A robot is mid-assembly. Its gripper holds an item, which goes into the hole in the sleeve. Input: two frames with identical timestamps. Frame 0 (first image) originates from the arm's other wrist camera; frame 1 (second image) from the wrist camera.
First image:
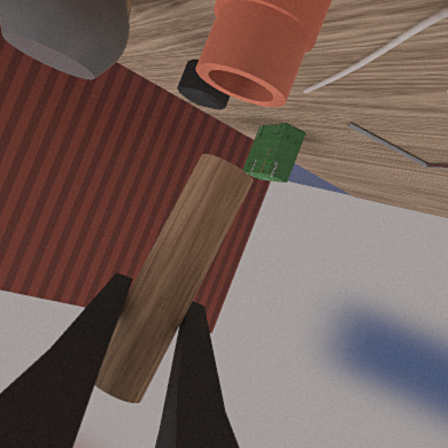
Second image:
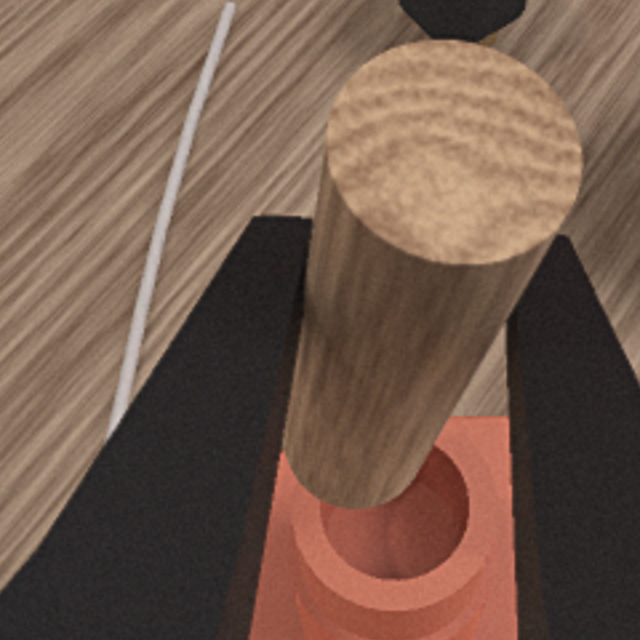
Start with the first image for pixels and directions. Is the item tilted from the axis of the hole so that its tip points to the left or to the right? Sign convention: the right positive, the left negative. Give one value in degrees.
+6.1

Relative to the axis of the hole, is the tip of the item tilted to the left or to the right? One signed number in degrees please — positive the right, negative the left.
+6.1

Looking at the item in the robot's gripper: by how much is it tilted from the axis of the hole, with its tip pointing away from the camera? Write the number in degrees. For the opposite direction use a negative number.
+5.8

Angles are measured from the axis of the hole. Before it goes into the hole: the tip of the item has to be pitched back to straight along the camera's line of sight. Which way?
Toward the lens
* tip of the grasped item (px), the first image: (227, 168)
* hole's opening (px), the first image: (240, 86)
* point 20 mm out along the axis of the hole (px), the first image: (219, 140)
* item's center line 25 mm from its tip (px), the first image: (193, 233)
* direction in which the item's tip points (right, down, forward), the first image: [0.46, -0.88, 0.15]
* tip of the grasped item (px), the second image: (354, 437)
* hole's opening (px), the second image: (394, 504)
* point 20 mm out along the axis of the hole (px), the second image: (397, 459)
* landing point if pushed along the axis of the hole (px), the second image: (357, 502)
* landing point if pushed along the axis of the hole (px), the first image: (256, 93)

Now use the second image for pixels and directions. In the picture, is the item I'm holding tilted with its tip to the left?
Yes

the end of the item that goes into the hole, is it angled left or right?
left
